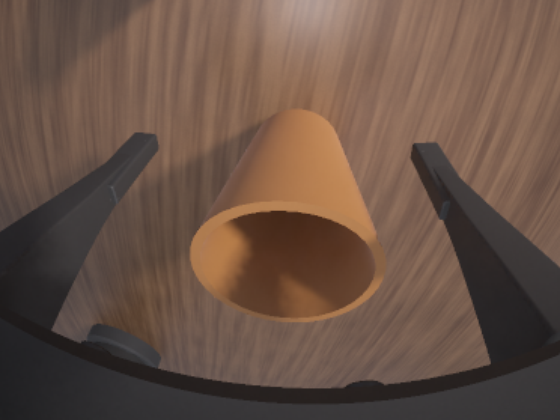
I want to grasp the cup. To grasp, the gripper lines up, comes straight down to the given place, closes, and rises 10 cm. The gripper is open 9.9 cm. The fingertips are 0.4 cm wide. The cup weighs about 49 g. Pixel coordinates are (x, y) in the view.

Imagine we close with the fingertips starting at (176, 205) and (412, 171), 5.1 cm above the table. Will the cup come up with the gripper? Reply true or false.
true
